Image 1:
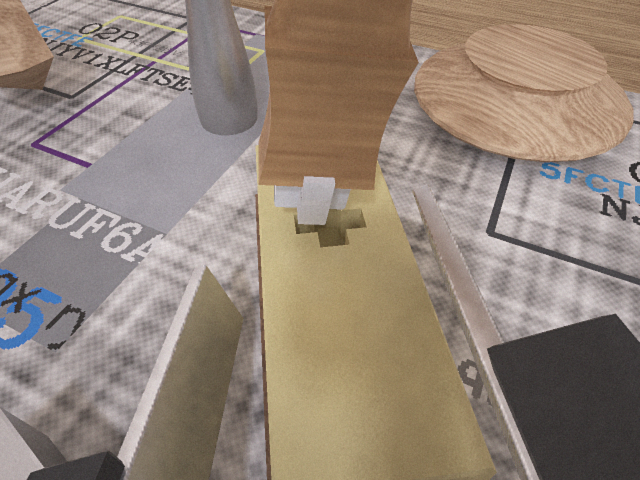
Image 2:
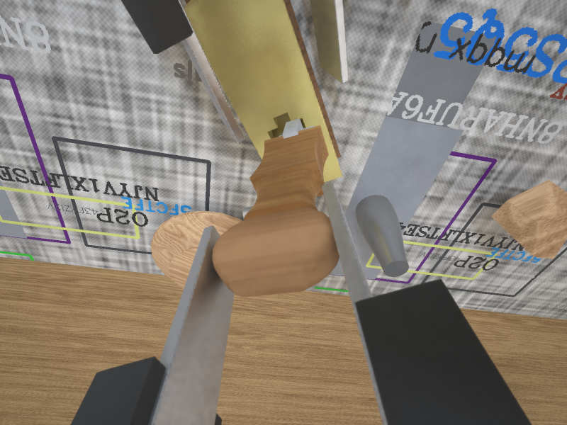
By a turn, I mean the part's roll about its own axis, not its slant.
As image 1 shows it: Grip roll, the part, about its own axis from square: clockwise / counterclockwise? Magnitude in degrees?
clockwise, 3°
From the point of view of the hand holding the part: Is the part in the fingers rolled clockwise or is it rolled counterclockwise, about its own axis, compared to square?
clockwise
